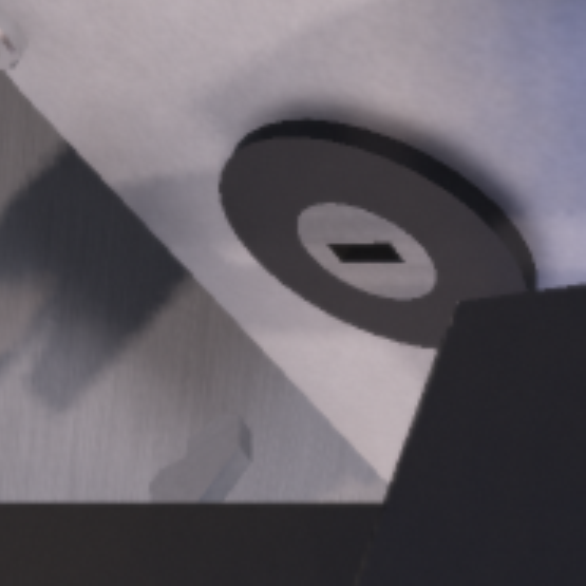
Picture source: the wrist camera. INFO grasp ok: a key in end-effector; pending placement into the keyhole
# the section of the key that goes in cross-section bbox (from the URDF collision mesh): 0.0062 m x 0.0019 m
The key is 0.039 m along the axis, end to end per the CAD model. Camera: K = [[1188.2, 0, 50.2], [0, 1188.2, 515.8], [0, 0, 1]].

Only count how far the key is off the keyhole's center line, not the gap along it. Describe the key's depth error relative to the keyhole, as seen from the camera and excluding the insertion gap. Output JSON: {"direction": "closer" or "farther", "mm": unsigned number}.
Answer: {"direction": "closer", "mm": 1.5}
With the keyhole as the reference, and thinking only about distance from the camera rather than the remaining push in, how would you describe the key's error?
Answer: Closer to the camera than the target
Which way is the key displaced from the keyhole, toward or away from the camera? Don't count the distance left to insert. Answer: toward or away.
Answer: toward
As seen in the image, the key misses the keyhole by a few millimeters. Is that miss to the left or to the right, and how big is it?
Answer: To the left, 2.0 mm
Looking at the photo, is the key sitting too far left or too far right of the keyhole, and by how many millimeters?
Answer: Too far left, 2.0 mm
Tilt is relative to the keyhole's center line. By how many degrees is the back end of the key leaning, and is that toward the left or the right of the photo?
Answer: 5°, toward the left.
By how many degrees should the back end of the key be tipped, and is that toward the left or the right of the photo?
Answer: 5°, toward the right.
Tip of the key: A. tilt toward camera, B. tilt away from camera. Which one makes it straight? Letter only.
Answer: A
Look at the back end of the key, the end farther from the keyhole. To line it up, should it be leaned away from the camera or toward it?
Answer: Away
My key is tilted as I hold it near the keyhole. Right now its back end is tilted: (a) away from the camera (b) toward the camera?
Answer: b
